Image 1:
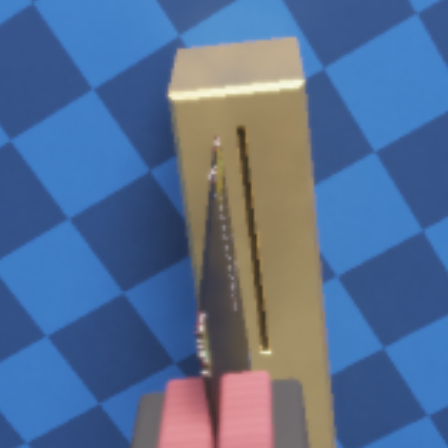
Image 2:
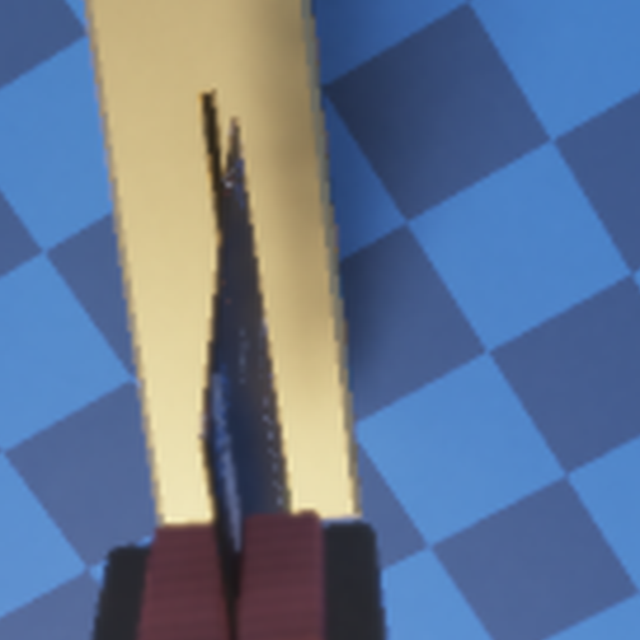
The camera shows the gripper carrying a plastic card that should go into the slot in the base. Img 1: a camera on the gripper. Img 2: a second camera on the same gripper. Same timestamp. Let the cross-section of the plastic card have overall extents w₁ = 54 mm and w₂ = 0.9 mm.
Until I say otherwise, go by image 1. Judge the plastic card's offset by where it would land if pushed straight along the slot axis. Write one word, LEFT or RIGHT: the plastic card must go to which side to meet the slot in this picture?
RIGHT
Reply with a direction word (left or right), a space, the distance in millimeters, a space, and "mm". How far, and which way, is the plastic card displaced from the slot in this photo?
left 4.3 mm
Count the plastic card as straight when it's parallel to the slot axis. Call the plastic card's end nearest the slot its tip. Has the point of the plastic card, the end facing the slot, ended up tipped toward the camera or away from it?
Away from it
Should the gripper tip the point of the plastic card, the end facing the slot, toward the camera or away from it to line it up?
Toward the camera
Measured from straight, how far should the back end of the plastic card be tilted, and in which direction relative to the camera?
2°, away from the camera
